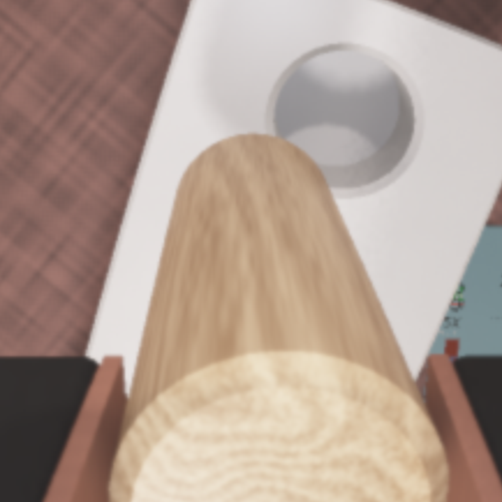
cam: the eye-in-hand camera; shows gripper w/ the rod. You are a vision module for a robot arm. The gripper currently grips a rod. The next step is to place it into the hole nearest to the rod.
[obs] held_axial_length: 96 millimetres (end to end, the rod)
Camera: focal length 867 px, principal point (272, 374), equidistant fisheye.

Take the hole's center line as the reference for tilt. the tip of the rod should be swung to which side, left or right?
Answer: right
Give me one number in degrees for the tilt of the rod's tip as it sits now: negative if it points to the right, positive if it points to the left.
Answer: +3°
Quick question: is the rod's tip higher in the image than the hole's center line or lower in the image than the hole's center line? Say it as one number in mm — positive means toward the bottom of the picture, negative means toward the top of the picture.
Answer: 12.4
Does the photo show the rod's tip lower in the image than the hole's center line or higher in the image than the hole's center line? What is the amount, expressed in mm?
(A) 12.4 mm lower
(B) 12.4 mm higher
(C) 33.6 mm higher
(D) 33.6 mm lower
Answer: A
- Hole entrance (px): (345, 122)
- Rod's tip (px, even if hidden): (252, 208)
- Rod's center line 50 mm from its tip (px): (262, 309)
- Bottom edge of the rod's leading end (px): (253, 271)
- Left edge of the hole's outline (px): (273, 121)
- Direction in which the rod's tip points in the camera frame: [-0.05, -0.44, 0.90]
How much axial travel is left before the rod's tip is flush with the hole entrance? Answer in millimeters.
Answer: Can't tell exactly from nearly end-on: probably 19 to 38 mm. A look from the side would settle it.
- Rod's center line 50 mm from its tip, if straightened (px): (243, 308)
